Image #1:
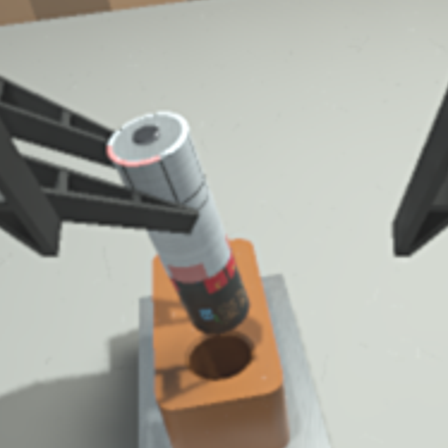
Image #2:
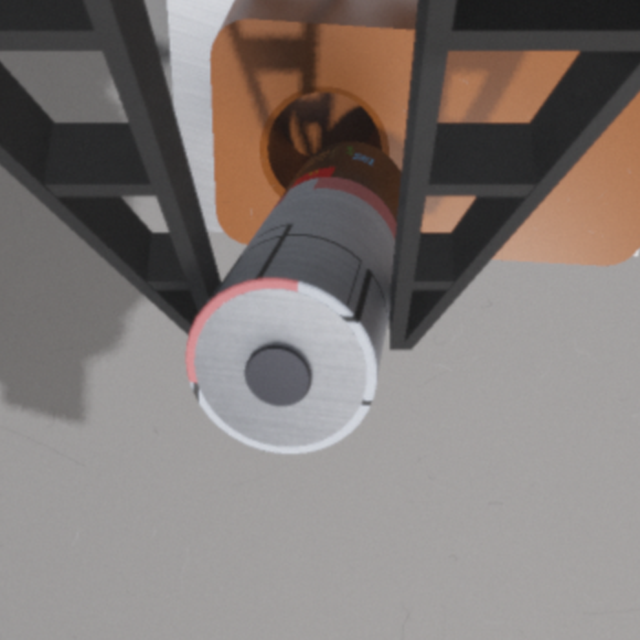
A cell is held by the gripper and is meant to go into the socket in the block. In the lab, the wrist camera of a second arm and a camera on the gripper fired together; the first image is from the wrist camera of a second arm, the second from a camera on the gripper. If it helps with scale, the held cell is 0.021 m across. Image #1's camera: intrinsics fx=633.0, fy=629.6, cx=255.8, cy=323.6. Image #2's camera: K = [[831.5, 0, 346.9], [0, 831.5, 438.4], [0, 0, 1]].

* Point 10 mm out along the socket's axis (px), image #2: [323, 173]
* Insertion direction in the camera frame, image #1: [0.11, 0.72, 0.68]
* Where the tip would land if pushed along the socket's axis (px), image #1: [226, 342]
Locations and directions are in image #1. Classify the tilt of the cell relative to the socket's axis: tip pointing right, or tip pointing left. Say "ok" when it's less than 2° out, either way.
Right
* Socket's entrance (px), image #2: [324, 154]
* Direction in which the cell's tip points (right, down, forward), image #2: [0.11, -0.51, 0.85]
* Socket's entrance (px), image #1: [219, 354]
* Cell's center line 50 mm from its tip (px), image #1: [172, 197]
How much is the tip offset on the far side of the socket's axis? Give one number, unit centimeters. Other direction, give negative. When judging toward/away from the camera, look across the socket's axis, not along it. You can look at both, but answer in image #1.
0.51
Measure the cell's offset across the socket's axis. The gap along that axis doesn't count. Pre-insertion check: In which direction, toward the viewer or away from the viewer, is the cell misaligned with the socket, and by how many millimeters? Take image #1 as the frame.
Away from the viewer, 5.1 mm
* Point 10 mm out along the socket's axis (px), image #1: [215, 333]
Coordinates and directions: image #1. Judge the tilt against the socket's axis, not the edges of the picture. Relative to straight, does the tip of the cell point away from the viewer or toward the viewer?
away
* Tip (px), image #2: [351, 201]
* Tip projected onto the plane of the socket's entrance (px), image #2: [350, 170]
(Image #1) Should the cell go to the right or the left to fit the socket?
It should go to the left.
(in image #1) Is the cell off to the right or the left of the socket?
It's off to the right.
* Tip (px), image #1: [219, 310]
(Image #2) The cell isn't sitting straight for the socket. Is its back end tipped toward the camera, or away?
Toward
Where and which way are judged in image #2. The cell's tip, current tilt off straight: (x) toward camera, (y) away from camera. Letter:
y
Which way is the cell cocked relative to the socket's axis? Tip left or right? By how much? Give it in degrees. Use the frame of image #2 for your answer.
Right, 7°
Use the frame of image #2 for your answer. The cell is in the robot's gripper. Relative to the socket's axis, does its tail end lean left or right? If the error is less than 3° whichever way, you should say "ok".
Left
